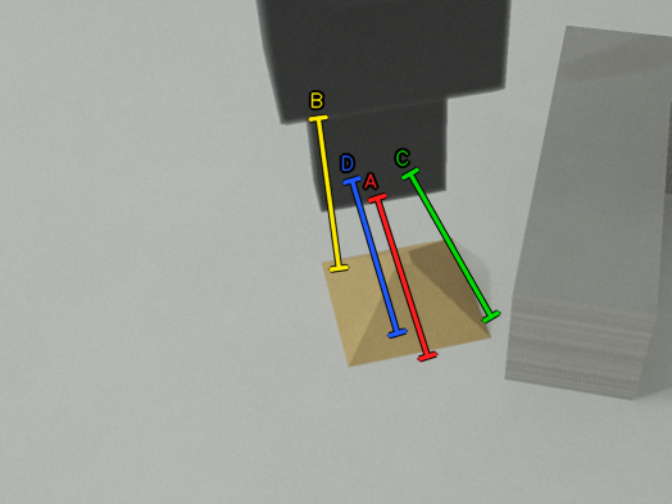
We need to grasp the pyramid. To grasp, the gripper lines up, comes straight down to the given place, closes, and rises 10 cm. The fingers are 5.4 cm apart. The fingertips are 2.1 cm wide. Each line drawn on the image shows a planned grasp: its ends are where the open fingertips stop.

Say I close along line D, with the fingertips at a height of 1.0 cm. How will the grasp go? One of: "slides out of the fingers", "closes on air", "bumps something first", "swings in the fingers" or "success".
slides out of the fingers
